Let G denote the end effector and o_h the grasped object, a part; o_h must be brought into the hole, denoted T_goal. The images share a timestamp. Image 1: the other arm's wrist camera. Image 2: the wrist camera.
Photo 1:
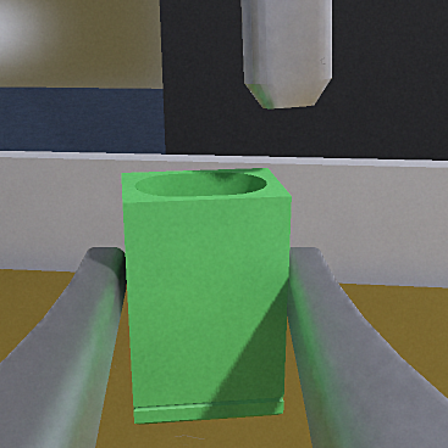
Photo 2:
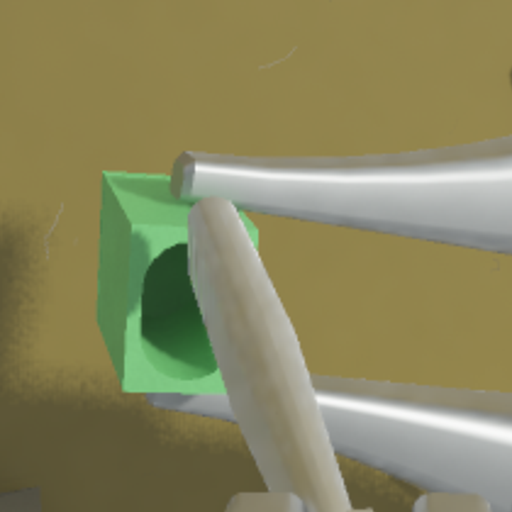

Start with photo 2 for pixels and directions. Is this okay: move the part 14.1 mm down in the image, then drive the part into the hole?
Not yet. Swing the part's tail end 4° right, pivoting on its leading end. Turn it 7° clockwise, as seen from its tail end. Then make that move, and push it straight in.
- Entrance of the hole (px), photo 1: (201, 183)
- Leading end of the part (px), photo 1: (288, 106)
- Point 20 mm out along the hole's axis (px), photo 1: (199, 57)
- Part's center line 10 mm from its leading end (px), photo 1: (287, 40)
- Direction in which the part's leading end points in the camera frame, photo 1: [0.06, 0.94, 0.33]
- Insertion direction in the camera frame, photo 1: [0.01, 0.92, 0.39]
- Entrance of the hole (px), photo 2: (190, 312)
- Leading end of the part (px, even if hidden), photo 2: (211, 239)
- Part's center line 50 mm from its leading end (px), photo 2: (259, 361)
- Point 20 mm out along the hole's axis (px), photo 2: (213, 352)
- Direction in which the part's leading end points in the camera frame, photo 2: [-0.18, -0.48, 0.86]
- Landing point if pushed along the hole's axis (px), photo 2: (197, 219)
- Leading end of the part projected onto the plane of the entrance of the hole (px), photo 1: (286, 180)
